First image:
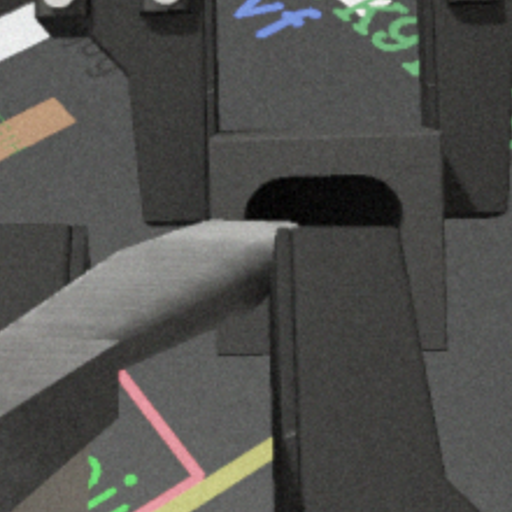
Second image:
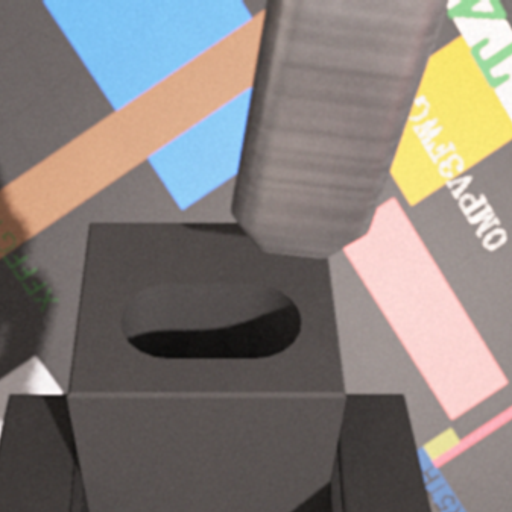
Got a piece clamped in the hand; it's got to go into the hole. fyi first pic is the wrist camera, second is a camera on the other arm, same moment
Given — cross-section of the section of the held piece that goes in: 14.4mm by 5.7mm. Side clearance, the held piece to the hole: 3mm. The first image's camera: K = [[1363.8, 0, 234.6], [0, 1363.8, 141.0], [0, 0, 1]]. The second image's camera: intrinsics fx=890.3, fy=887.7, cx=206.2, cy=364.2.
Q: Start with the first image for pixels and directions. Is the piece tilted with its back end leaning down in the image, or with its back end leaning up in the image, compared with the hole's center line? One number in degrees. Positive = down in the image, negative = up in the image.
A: -2

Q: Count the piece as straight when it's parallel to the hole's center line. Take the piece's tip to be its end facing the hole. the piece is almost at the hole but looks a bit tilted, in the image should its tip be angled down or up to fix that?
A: its tip should be angled up.

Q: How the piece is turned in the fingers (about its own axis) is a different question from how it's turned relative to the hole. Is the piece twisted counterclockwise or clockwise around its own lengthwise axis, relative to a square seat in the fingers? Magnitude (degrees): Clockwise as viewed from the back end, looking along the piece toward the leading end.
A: 0°

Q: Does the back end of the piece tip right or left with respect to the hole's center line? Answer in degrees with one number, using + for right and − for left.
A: -6

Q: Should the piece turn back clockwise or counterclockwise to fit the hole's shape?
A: counterclockwise

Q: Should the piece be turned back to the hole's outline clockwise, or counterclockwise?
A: counterclockwise

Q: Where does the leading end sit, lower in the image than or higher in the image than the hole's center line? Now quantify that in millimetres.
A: 1.7 mm lower

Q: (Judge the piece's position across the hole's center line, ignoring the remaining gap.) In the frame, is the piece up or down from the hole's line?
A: It's down from the line in the frame.
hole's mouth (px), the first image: (323,221)
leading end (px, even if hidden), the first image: (253,242)
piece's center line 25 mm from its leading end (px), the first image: (220,261)
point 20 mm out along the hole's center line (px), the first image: (328,238)
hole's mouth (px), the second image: (211,320)
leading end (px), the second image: (293,244)
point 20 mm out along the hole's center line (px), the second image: (212,178)
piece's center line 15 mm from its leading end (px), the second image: (324,127)
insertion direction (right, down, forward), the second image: [0.00, 0.64, 0.77]
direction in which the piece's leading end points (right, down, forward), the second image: [-0.11, 0.61, 0.79]
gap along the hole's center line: 10.2 mm
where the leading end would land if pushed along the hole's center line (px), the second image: (287,311)
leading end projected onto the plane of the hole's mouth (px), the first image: (255,233)
